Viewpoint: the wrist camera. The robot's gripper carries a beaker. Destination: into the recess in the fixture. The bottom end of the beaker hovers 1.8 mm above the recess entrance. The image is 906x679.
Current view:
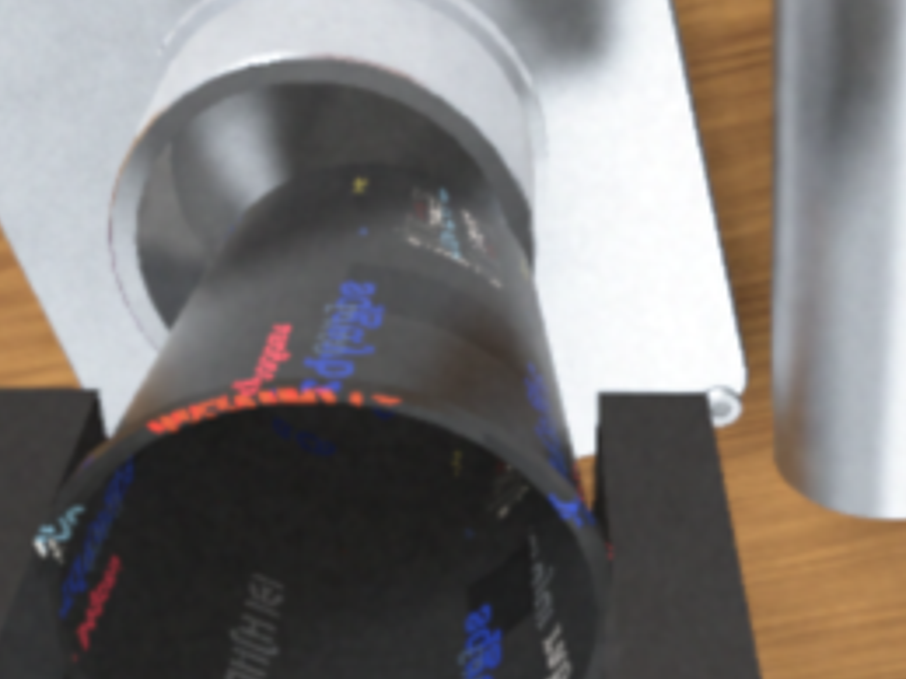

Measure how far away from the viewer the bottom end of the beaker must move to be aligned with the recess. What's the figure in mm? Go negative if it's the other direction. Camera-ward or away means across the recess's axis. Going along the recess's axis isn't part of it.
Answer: -5.7

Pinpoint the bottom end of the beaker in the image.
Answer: [374, 314]

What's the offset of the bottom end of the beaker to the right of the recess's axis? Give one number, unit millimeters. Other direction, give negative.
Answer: 7.6

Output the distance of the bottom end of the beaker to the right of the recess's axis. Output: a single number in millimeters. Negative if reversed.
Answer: 7.6

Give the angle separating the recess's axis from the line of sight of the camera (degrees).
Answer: 29

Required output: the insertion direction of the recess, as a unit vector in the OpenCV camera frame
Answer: [0.00, -0.58, 0.82]

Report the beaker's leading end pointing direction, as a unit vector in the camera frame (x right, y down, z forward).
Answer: [0.00, -0.58, 0.82]

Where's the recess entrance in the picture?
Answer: [323, 258]

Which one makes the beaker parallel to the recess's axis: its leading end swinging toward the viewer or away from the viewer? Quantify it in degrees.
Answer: 0°

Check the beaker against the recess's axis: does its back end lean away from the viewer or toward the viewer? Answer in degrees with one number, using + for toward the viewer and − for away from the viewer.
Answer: 0

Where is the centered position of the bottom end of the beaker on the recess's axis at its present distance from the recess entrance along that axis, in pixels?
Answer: [321, 265]

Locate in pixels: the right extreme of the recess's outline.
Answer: [505, 292]

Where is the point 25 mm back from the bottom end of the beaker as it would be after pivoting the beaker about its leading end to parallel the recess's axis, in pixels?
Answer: [358, 427]

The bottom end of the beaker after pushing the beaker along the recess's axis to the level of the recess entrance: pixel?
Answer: [375, 307]

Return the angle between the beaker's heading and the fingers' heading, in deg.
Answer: 0
